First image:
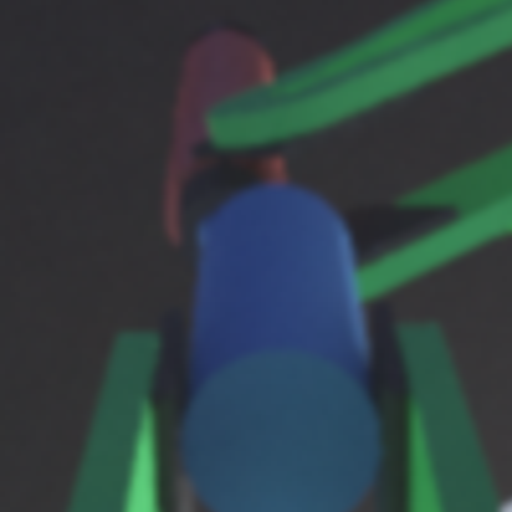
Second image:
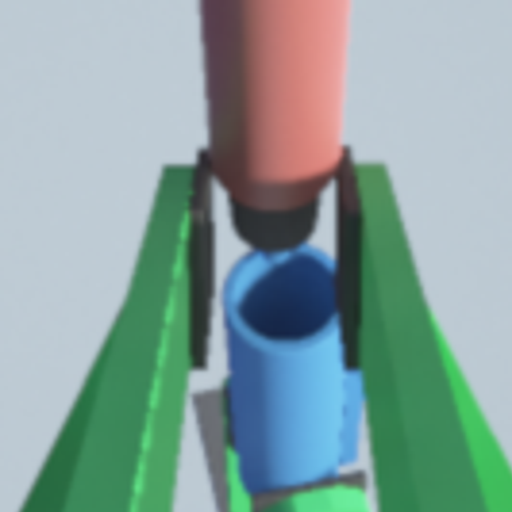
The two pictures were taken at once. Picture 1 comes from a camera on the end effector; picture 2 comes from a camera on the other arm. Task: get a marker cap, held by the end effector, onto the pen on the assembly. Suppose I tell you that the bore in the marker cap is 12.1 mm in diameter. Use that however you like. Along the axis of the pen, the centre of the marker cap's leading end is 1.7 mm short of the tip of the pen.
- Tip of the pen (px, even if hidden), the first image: (225, 252)
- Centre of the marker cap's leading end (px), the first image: (275, 256)
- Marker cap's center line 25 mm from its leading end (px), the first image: (277, 329)
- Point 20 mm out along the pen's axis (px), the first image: (224, 305)
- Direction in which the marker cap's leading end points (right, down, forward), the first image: [0.02, -0.33, 0.94]
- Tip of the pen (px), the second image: (274, 250)
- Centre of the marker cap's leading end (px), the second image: (286, 295)
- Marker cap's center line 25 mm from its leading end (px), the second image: (287, 383)
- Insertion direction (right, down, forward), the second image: [-0.05, -0.53, -0.85]
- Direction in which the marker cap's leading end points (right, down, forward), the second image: [-0.06, -0.51, -0.86]
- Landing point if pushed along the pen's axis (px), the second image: (286, 288)
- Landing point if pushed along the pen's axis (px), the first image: (275, 252)
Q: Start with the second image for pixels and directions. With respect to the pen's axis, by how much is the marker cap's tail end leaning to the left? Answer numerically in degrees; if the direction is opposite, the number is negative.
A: -1
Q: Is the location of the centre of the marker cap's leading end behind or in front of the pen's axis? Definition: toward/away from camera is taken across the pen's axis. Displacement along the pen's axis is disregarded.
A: In front
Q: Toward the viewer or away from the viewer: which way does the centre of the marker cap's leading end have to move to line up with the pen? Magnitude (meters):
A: 0.0049 m away
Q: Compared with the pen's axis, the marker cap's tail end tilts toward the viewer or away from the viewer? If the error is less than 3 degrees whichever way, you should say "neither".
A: neither
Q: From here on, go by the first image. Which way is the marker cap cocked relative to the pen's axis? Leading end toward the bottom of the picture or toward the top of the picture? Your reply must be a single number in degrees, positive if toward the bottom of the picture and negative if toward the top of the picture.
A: -1
